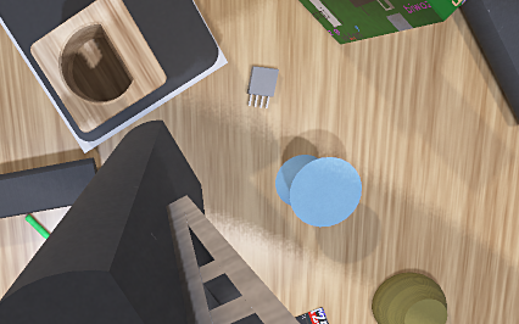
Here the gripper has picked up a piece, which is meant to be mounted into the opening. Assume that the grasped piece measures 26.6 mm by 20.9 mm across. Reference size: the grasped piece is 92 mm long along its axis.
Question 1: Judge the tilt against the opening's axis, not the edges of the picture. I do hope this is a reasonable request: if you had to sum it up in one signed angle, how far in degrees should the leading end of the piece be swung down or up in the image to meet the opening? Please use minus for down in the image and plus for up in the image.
-4.6°

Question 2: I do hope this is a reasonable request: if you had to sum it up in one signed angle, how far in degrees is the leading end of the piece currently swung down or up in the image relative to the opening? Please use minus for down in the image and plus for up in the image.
+4.6°

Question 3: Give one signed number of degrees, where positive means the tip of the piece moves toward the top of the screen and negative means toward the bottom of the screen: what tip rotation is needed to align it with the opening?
-4.6

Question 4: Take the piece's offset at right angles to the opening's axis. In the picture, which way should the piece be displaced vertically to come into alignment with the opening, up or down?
Up

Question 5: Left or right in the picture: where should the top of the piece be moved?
Right

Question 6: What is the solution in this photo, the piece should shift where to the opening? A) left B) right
A

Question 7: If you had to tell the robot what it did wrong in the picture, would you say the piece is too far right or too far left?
I'd say it's too far right.
